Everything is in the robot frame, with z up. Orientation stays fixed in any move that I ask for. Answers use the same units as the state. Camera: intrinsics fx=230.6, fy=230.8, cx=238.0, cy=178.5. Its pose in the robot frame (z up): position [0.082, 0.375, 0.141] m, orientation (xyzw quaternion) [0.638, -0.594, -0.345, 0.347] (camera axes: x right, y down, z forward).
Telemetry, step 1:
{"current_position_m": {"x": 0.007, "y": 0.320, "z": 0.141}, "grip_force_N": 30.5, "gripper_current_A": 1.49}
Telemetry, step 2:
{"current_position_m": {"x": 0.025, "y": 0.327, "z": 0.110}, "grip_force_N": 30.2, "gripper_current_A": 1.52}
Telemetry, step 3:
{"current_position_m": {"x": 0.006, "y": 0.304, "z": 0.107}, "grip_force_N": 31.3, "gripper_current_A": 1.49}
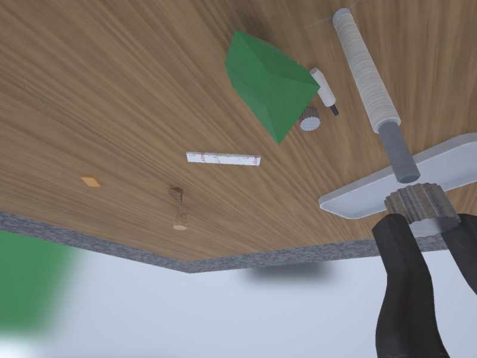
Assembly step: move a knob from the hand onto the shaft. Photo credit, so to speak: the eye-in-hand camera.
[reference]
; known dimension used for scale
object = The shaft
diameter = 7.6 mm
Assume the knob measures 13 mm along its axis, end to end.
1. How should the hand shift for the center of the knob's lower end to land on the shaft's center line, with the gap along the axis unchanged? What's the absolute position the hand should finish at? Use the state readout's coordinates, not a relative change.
{"x": 0.011, "y": 0.306, "z": 0.107}
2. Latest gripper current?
1.49 A
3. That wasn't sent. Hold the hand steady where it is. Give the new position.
{"x": 0.006, "y": 0.304, "z": 0.107}
